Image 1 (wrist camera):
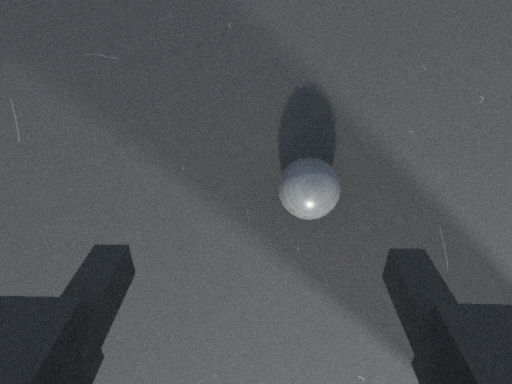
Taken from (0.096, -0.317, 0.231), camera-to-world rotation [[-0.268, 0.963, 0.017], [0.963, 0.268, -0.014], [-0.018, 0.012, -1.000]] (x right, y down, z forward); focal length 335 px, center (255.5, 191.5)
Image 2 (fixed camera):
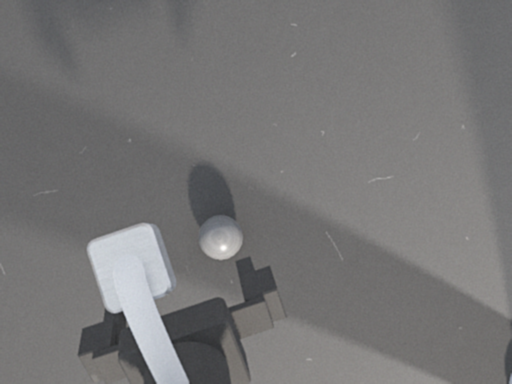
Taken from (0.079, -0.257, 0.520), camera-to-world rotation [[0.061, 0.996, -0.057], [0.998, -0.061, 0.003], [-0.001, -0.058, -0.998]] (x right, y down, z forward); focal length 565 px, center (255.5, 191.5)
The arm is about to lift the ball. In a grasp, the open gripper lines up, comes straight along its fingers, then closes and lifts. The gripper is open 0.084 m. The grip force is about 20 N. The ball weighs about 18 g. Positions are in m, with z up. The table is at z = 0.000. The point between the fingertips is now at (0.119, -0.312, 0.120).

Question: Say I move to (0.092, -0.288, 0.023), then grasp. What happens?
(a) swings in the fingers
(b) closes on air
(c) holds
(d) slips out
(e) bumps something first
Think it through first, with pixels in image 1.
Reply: Open fingertips: (242, 193) and (378, 195)
Their height above the table: 0.023 m
Way in: clear.
The fingers overlap it by 0.014 m from their tips.
Width at the pads: 0.036 m
Once gripped, the pads press on it about 20° from head-on.
Weight: about 18 g
Center of mass: (309, 188)
The pads can hold that.
Answer: c

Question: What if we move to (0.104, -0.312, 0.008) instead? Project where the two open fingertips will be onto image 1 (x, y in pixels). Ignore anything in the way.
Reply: (203, 200) and (329, 202)

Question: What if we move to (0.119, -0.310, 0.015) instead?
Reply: (199, 225) and (329, 226)

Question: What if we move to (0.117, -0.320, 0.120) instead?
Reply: (111, 247) and (362, 250)

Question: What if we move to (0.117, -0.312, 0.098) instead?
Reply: (154, 242) and (366, 245)
